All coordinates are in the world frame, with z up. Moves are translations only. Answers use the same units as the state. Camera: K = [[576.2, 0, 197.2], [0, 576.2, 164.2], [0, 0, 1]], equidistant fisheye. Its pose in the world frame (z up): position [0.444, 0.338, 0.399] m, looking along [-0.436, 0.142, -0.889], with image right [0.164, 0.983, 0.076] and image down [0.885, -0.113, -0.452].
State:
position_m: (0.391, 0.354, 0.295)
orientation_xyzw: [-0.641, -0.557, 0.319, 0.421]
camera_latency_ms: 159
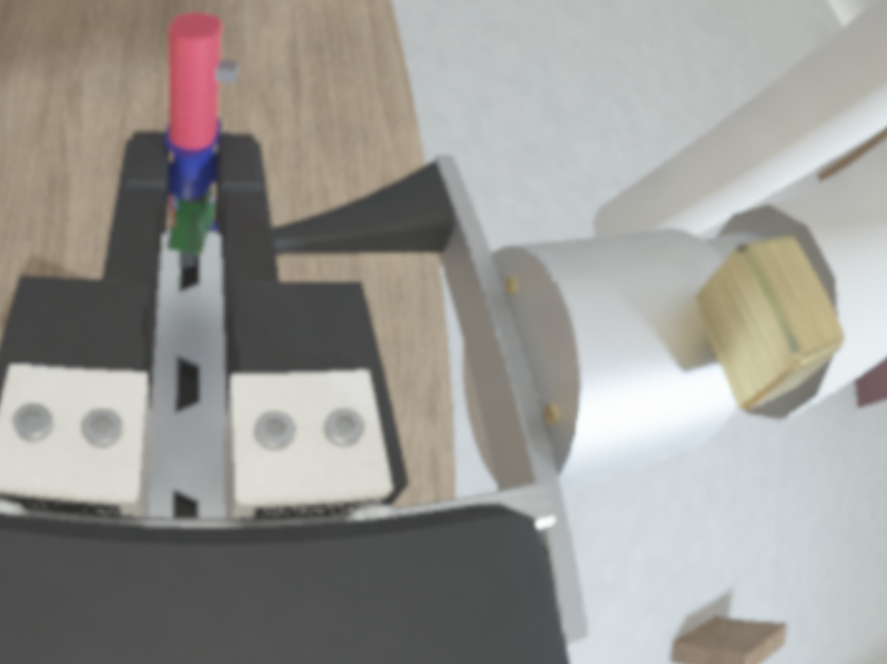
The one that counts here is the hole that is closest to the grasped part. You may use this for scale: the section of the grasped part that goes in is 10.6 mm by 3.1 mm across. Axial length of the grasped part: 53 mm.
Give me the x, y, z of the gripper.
(0.391, 0.354, 0.295)
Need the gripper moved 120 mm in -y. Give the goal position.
(0.391, 0.234, 0.295)
